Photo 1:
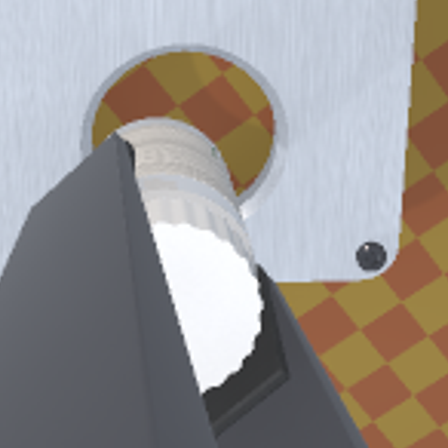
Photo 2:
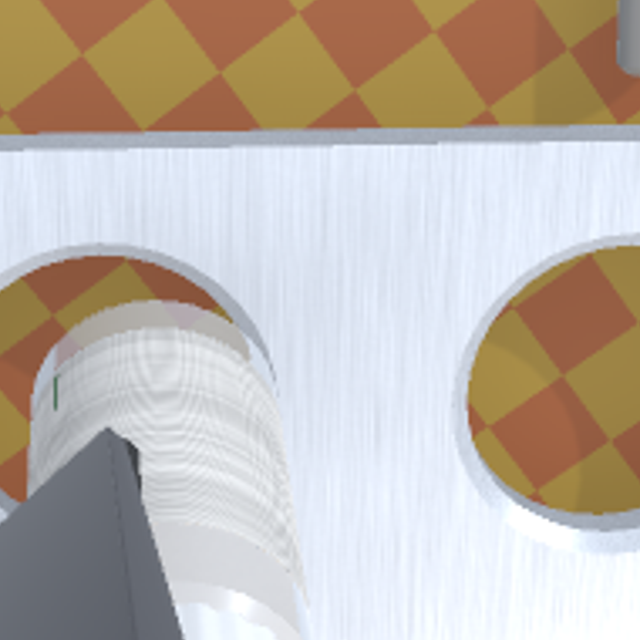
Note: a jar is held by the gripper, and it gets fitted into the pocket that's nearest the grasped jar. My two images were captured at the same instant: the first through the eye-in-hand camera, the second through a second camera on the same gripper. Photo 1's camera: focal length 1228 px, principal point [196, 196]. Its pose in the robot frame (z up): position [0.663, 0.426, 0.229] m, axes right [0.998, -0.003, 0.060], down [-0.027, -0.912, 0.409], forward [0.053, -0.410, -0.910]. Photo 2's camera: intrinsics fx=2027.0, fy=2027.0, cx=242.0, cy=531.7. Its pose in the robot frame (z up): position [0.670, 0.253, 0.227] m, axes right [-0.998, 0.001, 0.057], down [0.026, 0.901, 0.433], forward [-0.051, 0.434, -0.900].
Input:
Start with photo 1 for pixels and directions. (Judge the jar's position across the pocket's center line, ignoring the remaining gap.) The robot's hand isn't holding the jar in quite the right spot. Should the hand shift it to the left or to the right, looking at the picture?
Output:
It should shift it to the right.
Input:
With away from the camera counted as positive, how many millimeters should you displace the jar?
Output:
-4.2 mm
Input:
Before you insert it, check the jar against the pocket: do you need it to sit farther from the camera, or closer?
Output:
Closer
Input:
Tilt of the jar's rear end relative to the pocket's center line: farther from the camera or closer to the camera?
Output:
Closer
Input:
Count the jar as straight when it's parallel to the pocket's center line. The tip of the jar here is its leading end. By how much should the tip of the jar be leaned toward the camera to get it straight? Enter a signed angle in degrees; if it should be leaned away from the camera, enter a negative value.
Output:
9°
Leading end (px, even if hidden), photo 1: [157, 186]
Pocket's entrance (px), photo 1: [185, 144]
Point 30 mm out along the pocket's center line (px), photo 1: [194, 211]
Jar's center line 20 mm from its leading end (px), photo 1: [159, 216]
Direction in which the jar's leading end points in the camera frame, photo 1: [-0.05, -0.26, 0.96]
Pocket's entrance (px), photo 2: [104, 411]
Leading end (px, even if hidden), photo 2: [154, 399]
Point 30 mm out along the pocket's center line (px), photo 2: [102, 525]
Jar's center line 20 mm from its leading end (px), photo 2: [159, 502]
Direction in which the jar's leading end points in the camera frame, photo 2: [-0.06, -0.57, 0.82]
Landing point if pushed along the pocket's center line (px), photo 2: [153, 371]
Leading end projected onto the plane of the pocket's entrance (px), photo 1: [155, 168]
